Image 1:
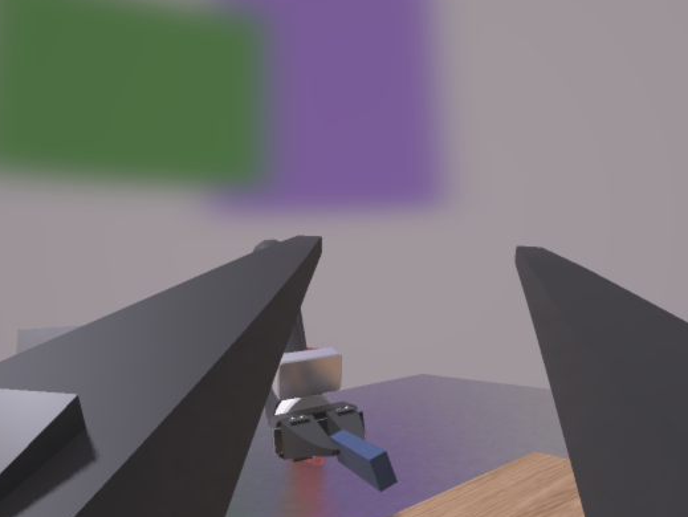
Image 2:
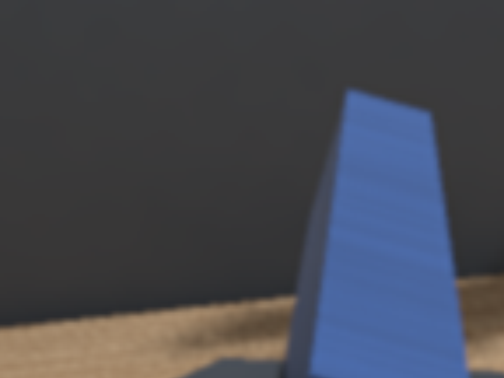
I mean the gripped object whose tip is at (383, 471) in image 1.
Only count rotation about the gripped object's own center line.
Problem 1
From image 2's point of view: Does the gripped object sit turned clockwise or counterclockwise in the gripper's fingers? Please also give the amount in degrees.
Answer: clockwise, 14 degrees
